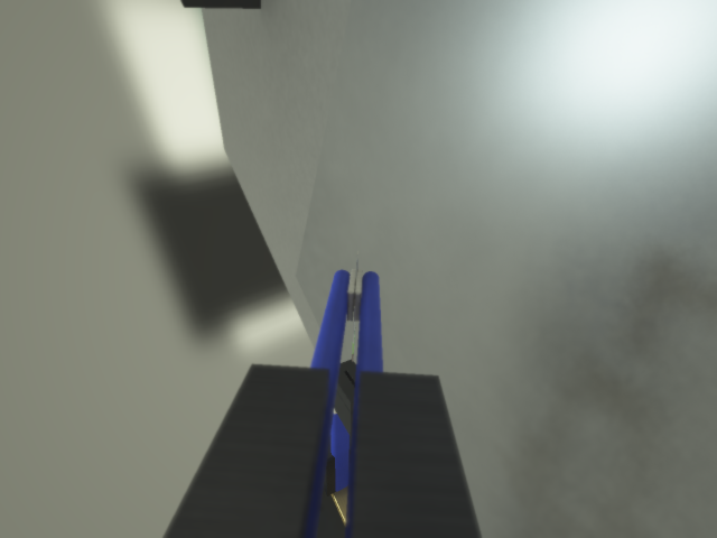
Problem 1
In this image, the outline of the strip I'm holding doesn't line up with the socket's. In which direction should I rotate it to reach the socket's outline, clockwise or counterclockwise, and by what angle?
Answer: Counterclockwise, 31.9°.

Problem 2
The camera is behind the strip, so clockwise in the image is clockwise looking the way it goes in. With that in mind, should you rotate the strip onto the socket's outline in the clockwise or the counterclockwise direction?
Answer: Rotate it in the counterclockwise direction.

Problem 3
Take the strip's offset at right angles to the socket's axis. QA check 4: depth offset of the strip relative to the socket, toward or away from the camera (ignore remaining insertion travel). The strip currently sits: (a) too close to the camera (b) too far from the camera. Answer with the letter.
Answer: a

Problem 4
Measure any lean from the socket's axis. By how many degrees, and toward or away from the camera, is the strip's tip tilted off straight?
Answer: 1.8 degrees, toward the camera.
